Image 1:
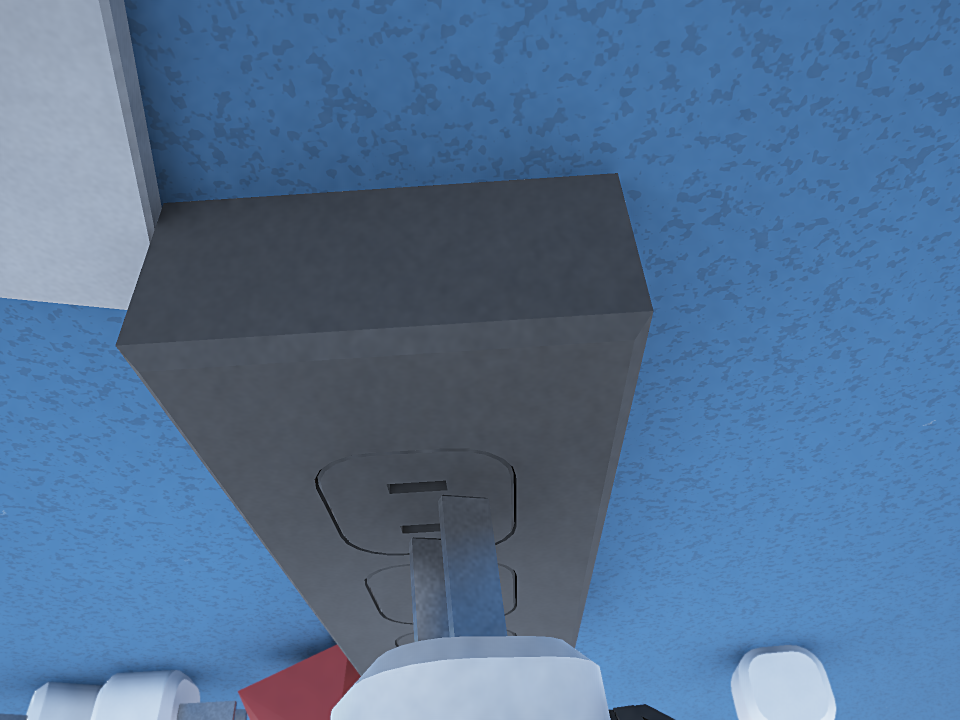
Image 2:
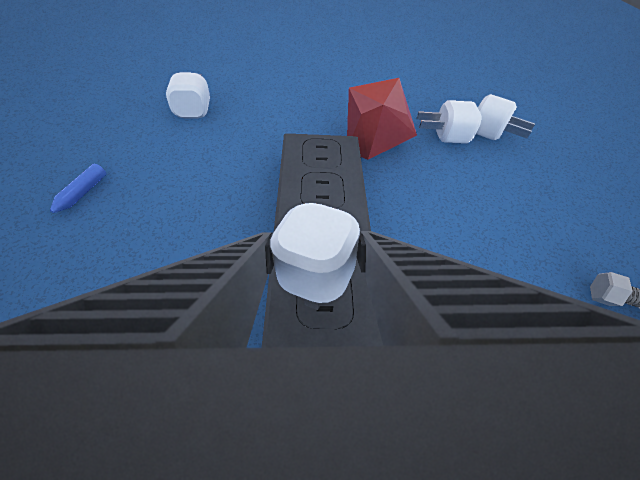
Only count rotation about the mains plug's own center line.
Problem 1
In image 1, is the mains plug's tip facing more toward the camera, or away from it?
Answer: Away

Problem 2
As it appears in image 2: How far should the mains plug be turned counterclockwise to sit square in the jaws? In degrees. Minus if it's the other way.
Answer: 24

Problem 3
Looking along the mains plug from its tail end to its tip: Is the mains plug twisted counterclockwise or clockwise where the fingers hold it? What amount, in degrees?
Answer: 24° clockwise

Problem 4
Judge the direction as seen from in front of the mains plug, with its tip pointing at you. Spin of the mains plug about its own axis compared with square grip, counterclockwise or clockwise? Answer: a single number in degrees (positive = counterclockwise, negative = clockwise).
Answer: 24

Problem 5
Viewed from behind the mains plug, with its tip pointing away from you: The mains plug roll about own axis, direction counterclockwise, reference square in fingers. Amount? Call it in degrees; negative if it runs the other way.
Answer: -24
